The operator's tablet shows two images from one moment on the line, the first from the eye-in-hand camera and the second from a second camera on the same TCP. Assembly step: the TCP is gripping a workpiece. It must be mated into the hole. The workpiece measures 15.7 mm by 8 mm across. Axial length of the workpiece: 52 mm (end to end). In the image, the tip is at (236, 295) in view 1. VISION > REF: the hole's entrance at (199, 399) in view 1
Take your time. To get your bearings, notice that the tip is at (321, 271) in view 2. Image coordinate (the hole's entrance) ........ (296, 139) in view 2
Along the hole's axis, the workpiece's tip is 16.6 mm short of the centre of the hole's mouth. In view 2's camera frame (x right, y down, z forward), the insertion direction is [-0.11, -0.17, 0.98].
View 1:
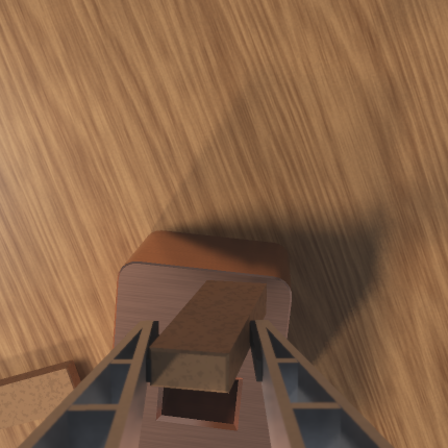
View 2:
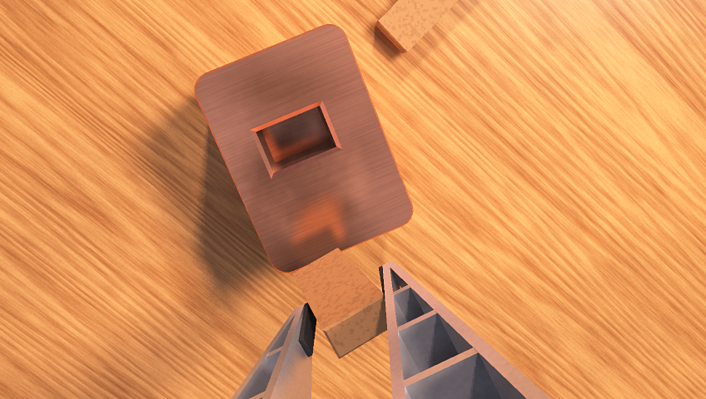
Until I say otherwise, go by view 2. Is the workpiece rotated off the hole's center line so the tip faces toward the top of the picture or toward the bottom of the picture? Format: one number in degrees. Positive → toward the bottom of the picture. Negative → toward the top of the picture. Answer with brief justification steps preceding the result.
Tip at (321, 271)
50 mm back along its center line: (359, 323)
If it were straight, that would be at (333, 334)
The difference has a component of 9.4 px toward the top of the picture
At about 4.21 px/mm, that's 9.4 / 4.21 = 2.2 mm
Its tail end leans asin(2.2 / 50) = 3° that way, so its tip points toward the bottom of the picture
Final answer: 3
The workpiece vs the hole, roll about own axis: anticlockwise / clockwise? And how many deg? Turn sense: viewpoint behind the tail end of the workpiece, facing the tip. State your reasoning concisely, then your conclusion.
Across its tip, its midline runs from (300, 283) to (342, 259)
Matched to the hole, that would run from (299, 281) to (342, 261)
So it's rolled about 5° anticlockwise
Final answer: anticlockwise, 5 degrees
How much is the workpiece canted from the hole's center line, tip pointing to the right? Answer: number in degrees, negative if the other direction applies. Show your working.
Tip at (321, 271)
50 mm back along its center line: (359, 323)
If it were straight, that would be at (333, 334)
The difference has a component of 26.2 px to the right
At about 4.43 px/mm, that's 26.2 / 4.43 = 5.9 mm
Its tail end leans asin(5.9 / 50) = 7° that way, so its tip points to the left
Final answer: -7
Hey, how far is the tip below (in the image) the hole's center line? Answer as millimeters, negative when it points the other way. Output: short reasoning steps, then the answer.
Tip at (321, 271), hole at (296, 139)
Gap along the axis ≈ 16.6 mm
Pushed straight in, it lands at (318, 256)
Its miss has a component of 117.6 px toward the bottom of the picture
Scale that way ≈ 3.04 px/mm
Offset = 117.6 / 3.04 = 38.7 mm
Final answer: 38.7
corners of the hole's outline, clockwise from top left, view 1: (164, 372), (238, 381), (233, 426), (160, 417)
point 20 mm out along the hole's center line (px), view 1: (191, 432)
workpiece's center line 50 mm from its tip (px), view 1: (190, 366)
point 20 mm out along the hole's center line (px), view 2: (297, 145)
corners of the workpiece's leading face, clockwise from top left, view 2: (294, 273), (336, 249), (347, 268), (305, 292)
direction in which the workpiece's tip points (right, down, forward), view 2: [-0.22, -0.12, 0.97]
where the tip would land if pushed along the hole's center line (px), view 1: (240, 278)
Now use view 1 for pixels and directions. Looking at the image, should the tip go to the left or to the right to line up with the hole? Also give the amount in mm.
left, 4.1 mm
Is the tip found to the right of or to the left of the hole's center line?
right
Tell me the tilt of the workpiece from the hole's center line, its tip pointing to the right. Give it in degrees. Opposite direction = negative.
7
